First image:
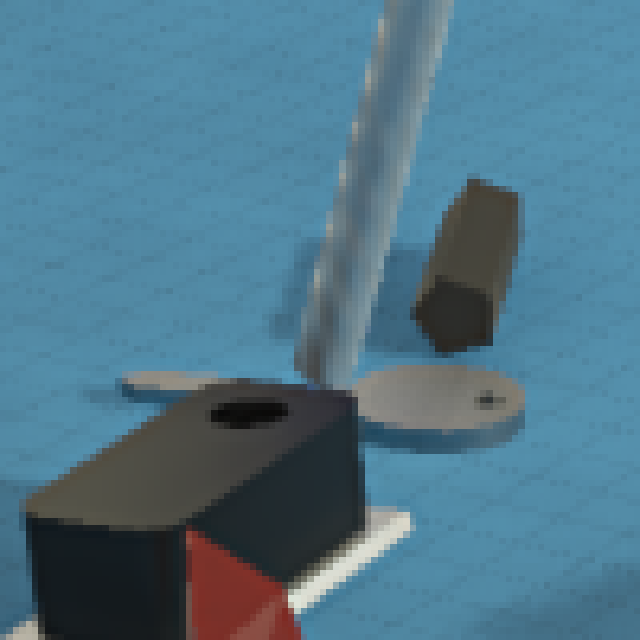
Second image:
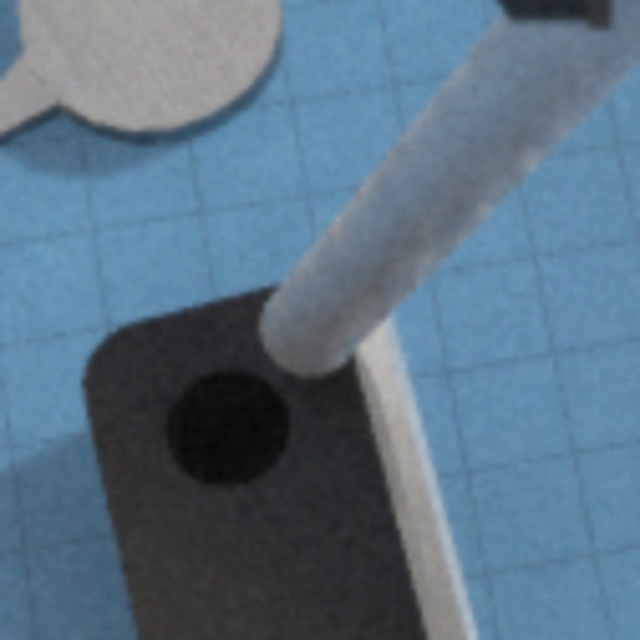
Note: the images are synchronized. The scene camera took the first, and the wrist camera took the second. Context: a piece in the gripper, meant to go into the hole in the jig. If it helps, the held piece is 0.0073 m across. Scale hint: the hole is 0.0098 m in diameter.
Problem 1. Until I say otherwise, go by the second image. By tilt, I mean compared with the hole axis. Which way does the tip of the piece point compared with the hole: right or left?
Left
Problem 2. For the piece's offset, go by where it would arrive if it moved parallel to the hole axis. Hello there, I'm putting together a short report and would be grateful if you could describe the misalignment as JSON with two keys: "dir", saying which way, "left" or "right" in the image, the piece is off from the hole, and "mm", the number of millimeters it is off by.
{"dir": "right", "mm": 6.9}
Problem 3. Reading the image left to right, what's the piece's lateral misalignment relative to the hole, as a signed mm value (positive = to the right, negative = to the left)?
+6.9 mm
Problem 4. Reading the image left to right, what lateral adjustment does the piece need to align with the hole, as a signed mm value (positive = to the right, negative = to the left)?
-6.9 mm
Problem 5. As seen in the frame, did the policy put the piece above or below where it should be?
Above
